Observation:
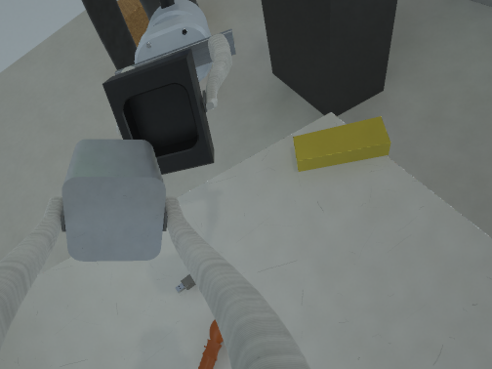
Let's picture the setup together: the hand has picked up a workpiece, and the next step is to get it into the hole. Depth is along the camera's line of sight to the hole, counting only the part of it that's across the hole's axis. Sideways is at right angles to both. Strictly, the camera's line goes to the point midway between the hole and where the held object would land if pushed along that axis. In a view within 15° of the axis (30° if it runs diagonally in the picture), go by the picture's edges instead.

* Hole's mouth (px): [160, 124]
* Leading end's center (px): [114, 176]
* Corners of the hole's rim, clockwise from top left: [119, 101], [183, 80], [200, 146], [140, 161]
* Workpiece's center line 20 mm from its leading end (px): [114, 193]
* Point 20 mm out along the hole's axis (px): [155, 135]
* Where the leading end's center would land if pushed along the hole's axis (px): [139, 132]
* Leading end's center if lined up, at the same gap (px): [141, 168]

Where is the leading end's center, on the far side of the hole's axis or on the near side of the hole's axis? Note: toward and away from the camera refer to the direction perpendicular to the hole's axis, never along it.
Far side

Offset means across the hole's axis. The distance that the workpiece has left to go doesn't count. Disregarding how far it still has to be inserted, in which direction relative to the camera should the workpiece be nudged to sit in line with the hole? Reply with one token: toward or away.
toward

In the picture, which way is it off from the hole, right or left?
left

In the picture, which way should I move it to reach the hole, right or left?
right

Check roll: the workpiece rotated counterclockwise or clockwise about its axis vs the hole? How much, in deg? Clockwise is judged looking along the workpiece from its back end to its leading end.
Clockwise, 21°

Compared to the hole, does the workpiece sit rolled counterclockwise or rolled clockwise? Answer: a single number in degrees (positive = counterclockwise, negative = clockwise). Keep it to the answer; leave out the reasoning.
-21

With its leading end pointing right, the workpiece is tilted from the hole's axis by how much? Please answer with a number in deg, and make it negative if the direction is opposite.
-12

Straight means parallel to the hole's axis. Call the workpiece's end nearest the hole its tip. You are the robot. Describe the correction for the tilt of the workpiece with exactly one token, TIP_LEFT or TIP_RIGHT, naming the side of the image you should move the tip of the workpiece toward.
TIP_RIGHT

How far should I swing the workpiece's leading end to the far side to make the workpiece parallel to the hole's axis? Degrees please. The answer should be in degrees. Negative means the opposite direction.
-10
